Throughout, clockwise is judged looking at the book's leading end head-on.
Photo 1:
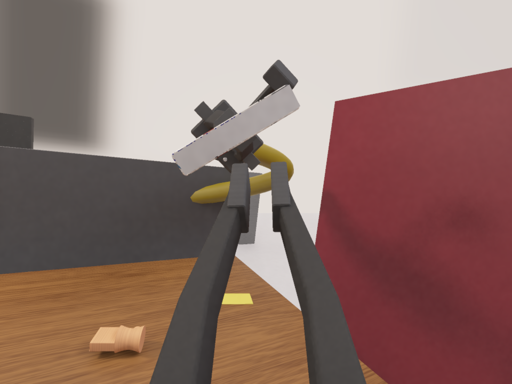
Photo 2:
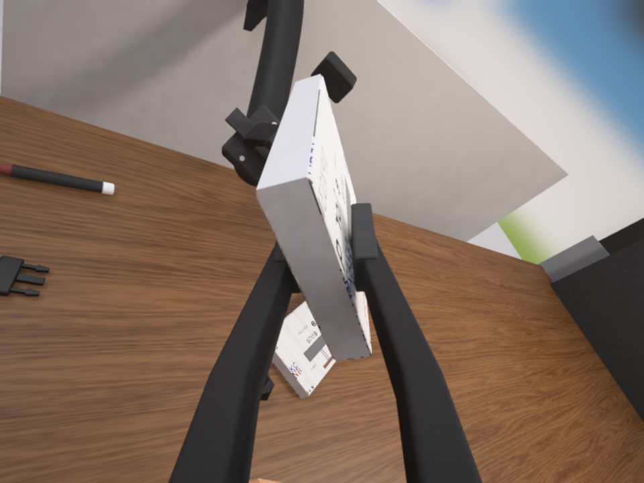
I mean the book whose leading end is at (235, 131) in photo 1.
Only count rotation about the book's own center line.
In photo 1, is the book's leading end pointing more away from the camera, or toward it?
Toward

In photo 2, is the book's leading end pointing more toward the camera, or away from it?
Away

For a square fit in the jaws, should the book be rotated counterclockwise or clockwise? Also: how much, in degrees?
13 degrees counterclockwise

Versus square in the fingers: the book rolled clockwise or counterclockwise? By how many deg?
13 degrees clockwise
